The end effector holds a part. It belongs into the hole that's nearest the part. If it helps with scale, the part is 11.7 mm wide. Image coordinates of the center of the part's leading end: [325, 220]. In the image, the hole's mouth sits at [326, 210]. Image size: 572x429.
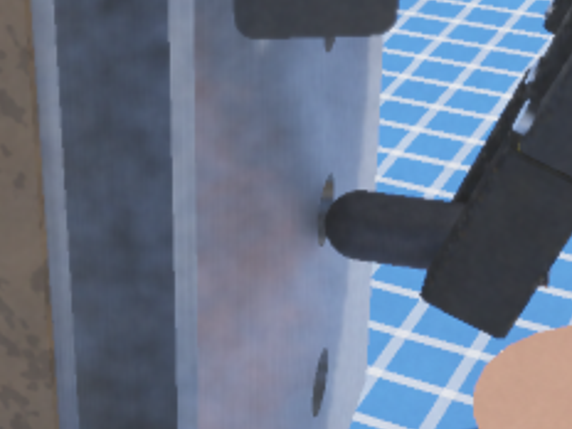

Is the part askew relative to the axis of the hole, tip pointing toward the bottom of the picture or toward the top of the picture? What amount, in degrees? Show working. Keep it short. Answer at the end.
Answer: Tip at [325, 220]
10 mm back along its center line: [386, 228]
If it were straight, that would be at [385, 229]
The difference has a component of 0.7 px toward the top of the picture
At about 6.07 px/mm, that's 0.7 / 6.07 = 0.1 mm
Its back end leans asin(0.1 / 10) = 1° that way, so its tip points toward the bottom of the picture
Final answer: down, 1°
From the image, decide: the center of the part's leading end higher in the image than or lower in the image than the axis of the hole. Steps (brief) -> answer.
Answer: Tip at [325, 220], hole at [326, 210]
Gap along the axis ≈ 0.2 mm
Pushed straight in, it lands at [325, 220]
Its miss has a component of 10.4 px toward the bottom of the picture
Scale that way ≈ 5.99 px/mm
Offset = 10.4 / 5.99 = 1.7 mm
Final answer: lower
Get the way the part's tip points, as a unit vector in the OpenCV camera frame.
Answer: [-0.93, -0.11, 0.34]
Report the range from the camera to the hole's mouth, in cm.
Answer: 24.4 cm
